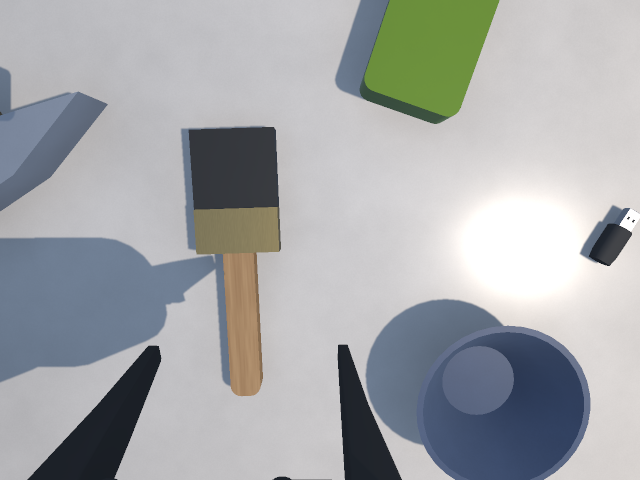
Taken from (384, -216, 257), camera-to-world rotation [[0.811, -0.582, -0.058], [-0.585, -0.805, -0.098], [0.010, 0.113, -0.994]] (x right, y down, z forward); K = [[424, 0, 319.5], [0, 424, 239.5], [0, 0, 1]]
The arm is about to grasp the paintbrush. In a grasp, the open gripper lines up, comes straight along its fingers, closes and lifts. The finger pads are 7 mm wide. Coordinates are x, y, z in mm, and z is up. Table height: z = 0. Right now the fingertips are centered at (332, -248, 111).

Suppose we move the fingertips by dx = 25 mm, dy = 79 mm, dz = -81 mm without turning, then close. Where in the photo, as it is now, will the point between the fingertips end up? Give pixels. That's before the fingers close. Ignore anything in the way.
(220, 147)

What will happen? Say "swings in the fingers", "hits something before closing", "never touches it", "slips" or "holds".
never touches it
